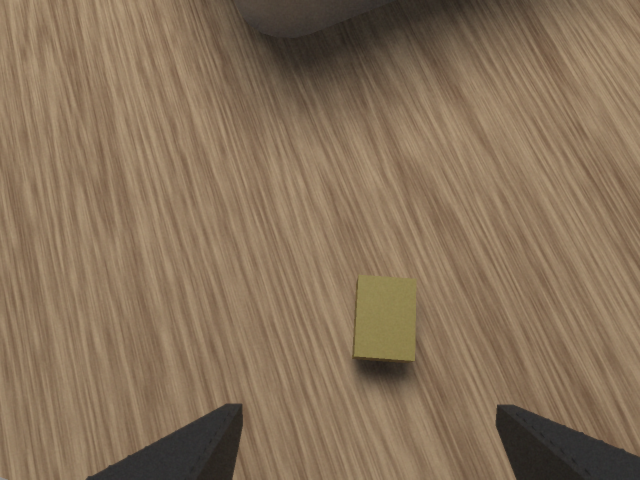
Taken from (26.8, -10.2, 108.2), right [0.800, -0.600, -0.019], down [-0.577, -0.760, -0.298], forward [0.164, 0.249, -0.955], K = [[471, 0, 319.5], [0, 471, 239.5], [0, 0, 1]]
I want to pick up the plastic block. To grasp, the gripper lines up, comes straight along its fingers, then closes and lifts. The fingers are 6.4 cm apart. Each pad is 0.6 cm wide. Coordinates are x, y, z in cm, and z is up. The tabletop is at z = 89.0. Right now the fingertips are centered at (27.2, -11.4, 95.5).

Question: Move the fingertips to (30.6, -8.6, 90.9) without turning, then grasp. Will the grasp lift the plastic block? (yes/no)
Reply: no

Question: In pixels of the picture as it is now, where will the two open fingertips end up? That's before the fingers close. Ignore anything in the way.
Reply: (296, 286) and (469, 286)
